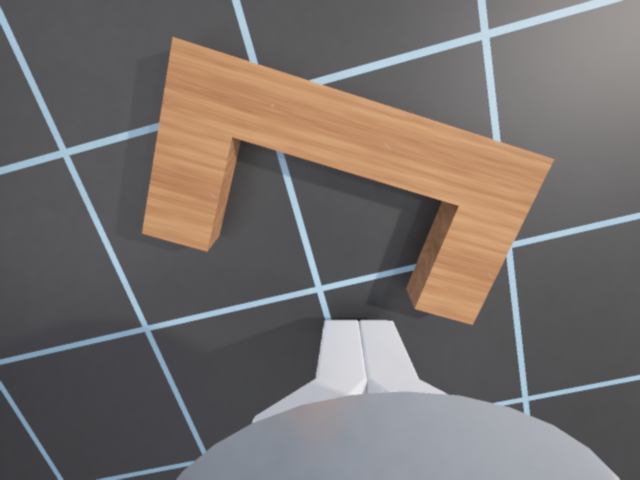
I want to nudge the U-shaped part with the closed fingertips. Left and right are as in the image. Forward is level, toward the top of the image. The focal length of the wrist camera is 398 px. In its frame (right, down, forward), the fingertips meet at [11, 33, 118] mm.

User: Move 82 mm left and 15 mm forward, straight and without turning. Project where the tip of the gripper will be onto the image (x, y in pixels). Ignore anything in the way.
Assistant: [70, 304]

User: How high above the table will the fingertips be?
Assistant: 6 mm

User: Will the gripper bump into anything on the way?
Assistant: No
